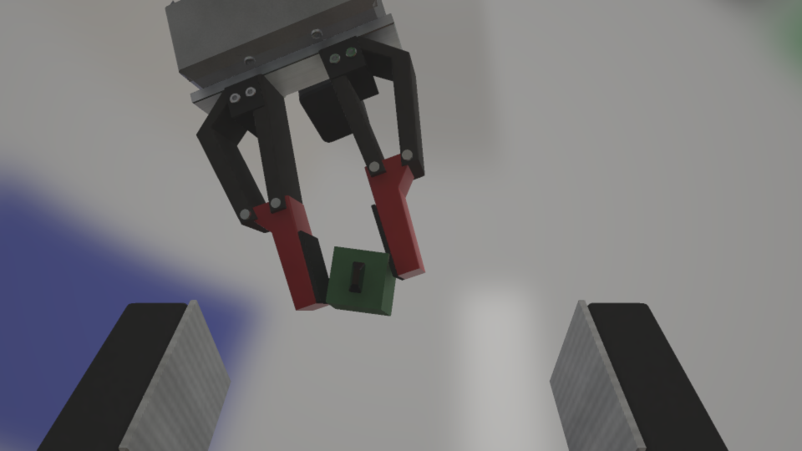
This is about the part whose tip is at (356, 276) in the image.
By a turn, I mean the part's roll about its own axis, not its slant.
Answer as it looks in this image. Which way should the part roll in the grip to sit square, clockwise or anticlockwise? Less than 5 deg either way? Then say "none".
Anticlockwise
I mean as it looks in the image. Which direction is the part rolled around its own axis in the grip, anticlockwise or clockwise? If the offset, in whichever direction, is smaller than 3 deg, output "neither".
Clockwise
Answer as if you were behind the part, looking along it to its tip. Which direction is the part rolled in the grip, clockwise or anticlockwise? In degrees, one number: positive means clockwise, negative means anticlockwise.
-26
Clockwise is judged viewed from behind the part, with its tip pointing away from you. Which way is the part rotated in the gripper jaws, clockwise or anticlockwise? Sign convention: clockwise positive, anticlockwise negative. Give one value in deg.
-26
